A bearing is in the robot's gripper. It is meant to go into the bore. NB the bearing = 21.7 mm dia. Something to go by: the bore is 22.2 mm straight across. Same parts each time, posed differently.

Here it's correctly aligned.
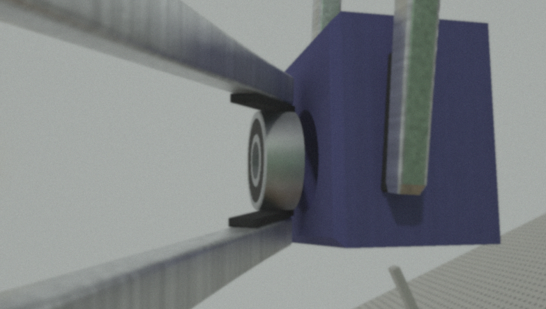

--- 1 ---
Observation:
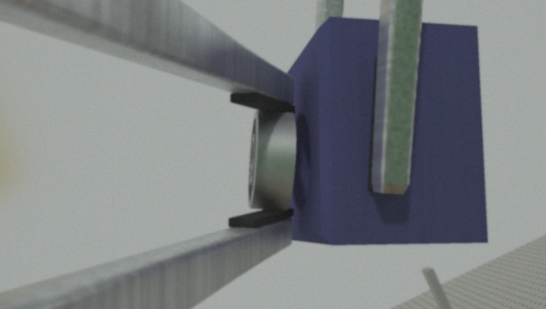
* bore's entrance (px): x=299, y=161

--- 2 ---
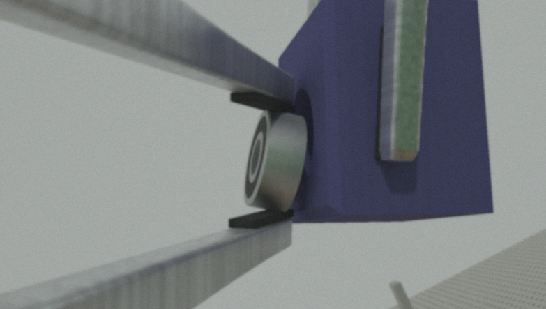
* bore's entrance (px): x=299, y=138

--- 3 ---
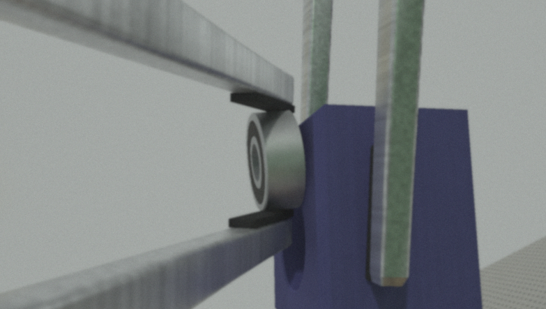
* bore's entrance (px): x=291, y=241

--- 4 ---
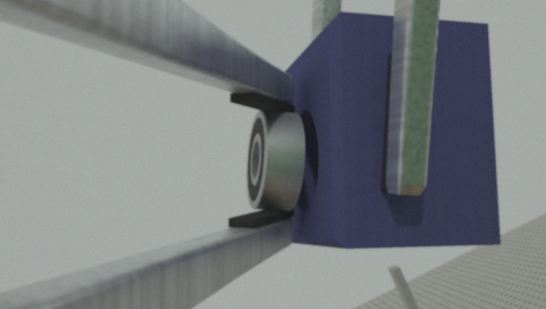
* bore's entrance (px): x=303, y=161

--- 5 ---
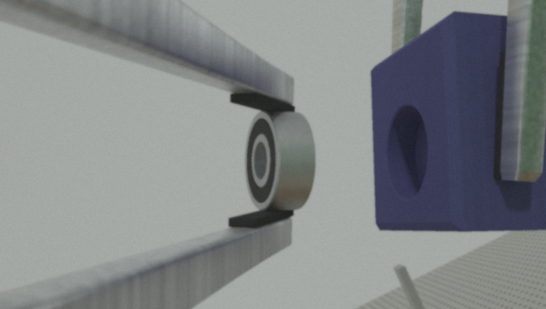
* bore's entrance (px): x=404, y=152

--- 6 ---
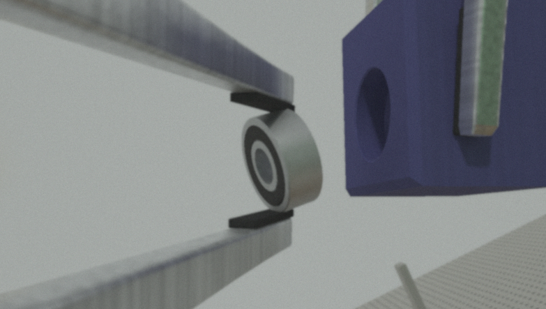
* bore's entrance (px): x=370, y=114

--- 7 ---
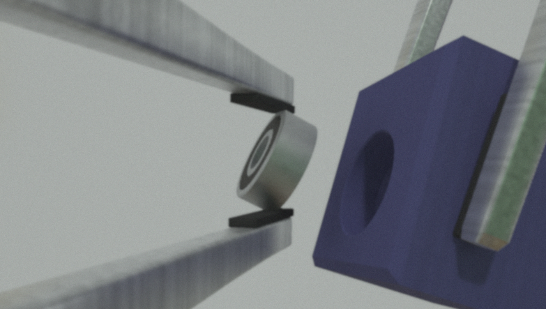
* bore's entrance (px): x=365, y=182
